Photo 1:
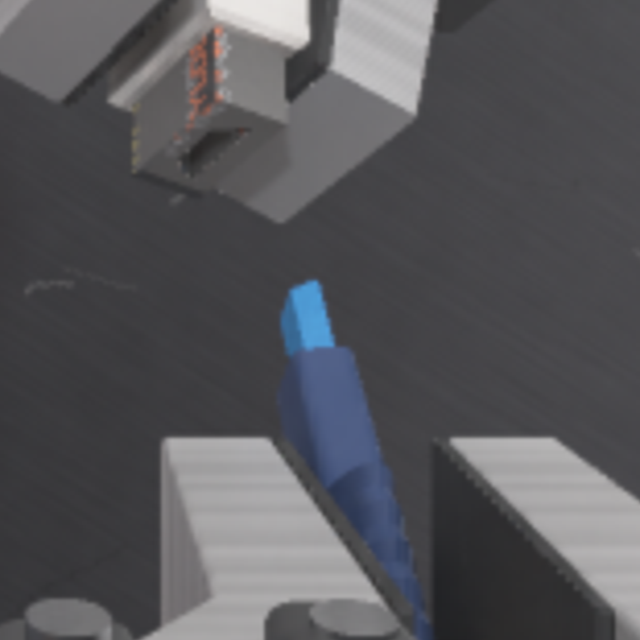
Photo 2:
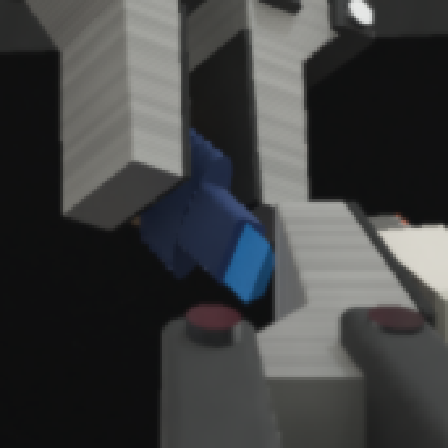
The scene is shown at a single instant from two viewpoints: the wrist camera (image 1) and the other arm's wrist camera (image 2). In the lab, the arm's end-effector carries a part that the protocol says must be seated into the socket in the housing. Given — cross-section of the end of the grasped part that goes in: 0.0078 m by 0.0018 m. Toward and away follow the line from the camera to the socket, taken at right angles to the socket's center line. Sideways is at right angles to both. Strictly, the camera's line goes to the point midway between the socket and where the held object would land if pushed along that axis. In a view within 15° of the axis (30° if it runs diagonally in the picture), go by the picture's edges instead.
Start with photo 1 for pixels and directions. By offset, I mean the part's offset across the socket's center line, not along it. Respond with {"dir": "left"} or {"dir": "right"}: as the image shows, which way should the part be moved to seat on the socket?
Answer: {"dir": "left"}

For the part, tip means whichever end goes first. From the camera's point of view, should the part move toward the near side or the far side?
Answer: Toward the near side.

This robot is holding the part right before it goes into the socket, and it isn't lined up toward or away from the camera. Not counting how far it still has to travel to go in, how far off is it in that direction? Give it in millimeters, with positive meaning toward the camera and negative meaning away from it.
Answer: -8.1 mm

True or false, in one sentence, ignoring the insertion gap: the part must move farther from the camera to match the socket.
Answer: False, it must not move farther from the camera.

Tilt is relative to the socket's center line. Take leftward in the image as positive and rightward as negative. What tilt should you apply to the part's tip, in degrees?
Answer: -9.4°

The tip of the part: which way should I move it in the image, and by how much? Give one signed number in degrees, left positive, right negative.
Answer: -9.4°

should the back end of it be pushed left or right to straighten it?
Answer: left

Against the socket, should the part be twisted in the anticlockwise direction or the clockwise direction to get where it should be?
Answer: clockwise

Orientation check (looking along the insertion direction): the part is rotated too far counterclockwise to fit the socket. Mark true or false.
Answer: True

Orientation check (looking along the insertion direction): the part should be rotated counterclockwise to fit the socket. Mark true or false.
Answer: False
